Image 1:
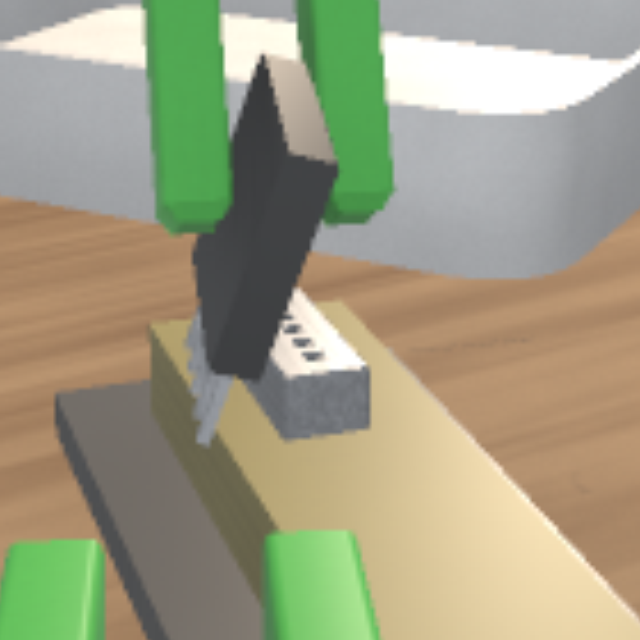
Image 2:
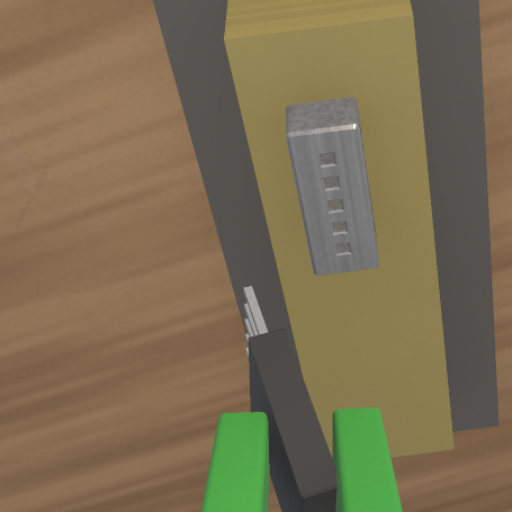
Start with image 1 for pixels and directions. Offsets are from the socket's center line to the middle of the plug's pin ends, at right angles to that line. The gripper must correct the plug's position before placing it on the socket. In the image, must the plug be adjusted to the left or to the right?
To the right
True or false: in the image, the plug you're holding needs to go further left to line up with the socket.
False
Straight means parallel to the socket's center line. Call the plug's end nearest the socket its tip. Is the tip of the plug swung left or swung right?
It's swung left.
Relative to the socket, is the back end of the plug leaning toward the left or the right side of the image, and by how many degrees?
Toward the right side, 18.1 degrees
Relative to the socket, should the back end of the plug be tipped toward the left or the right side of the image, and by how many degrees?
Toward the left side, 18.1 degrees
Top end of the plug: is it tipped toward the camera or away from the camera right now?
toward
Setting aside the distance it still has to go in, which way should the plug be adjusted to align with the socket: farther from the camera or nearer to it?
Farther
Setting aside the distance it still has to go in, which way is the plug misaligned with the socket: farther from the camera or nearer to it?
Nearer
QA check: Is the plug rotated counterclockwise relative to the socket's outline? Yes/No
No
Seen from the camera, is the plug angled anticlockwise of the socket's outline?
No
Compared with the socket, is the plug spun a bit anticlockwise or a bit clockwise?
clockwise
